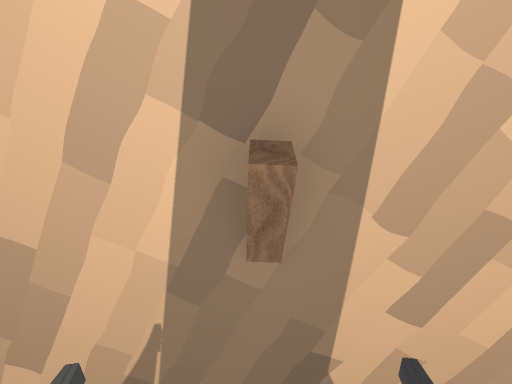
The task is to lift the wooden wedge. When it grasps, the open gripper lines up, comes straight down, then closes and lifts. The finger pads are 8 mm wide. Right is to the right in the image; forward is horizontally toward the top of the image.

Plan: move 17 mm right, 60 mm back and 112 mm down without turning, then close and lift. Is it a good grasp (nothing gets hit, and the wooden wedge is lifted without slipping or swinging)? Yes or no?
No

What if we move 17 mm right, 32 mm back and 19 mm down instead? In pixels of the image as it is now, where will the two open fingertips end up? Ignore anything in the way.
(163, 379) and (408, 376)

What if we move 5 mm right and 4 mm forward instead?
(95, 363) and (417, 357)
